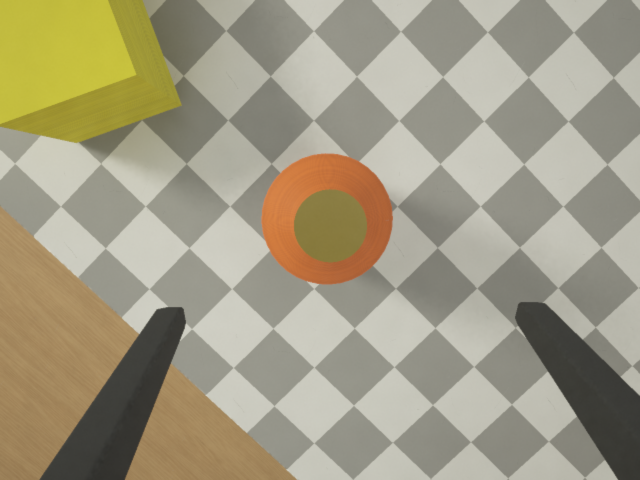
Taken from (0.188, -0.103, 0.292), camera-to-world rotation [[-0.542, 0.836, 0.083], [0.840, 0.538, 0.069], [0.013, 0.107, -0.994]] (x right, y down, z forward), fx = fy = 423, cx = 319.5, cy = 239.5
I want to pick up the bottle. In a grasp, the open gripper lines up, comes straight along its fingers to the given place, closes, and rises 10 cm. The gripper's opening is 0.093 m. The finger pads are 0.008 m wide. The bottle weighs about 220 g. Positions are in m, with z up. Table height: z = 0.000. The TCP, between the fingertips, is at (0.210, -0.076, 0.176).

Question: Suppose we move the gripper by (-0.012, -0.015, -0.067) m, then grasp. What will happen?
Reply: It's held firmly, and lifts cleanly.

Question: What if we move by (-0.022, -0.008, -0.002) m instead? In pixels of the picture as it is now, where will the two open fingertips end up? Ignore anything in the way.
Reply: (202, 234) and (533, 230)

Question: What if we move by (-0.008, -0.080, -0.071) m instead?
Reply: (84, 157) and (300, 155)
